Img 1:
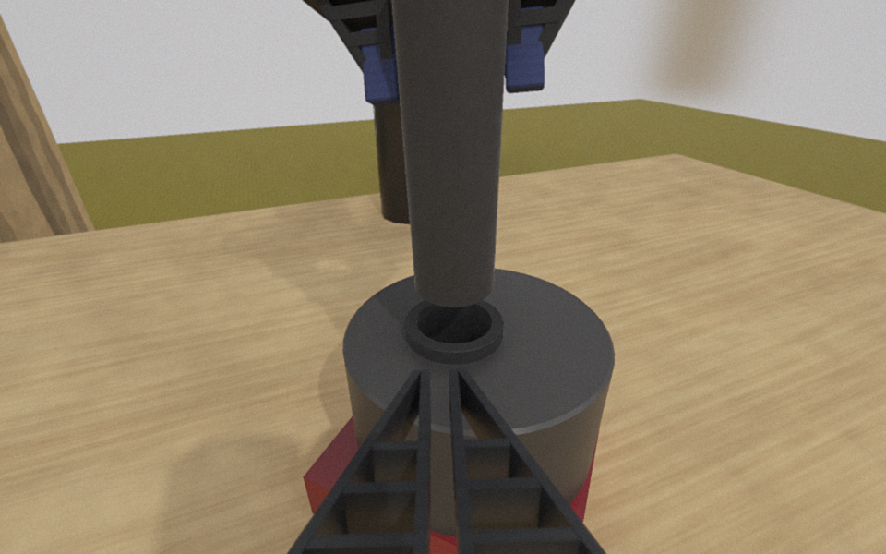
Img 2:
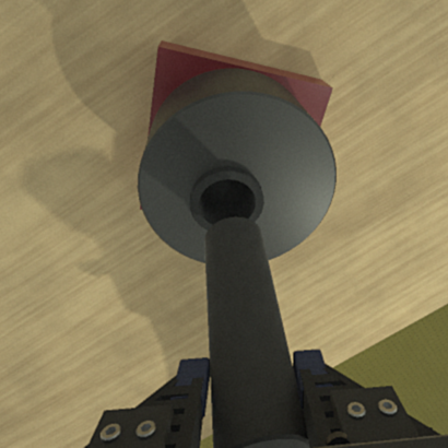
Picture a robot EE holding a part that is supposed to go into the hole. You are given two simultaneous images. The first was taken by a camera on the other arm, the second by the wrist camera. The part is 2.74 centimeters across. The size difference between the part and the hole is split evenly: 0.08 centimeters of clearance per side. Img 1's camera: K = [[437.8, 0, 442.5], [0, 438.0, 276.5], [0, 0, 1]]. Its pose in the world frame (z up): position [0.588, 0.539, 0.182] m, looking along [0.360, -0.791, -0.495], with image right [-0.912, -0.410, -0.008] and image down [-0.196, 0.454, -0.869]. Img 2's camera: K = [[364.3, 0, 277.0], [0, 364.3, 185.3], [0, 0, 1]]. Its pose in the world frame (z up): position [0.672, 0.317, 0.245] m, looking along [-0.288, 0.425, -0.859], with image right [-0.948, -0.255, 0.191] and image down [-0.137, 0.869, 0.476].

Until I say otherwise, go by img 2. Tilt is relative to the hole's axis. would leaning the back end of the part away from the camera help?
no
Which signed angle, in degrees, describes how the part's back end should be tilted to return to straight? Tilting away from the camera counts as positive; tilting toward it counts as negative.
-6.5°
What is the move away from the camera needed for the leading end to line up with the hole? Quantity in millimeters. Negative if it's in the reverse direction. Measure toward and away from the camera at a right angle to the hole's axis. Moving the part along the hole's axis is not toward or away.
-6.8
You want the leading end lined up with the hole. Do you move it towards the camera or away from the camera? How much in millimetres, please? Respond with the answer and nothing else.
towards, 6.8 mm
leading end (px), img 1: (454, 282)
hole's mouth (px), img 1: (454, 320)
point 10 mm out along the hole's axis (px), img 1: (454, 298)
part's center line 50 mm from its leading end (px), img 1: (452, 138)
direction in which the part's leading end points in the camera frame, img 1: [0.03, 0.81, 0.59]
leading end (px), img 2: (233, 239)
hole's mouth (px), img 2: (227, 204)
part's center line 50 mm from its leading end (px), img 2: (246, 334)
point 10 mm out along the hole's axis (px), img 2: (229, 215)
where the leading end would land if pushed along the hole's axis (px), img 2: (230, 215)
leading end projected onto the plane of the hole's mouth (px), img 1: (453, 330)
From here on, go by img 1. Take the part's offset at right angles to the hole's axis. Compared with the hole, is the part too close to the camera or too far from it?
Too close
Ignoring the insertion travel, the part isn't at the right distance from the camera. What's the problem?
It's too close to the camera.
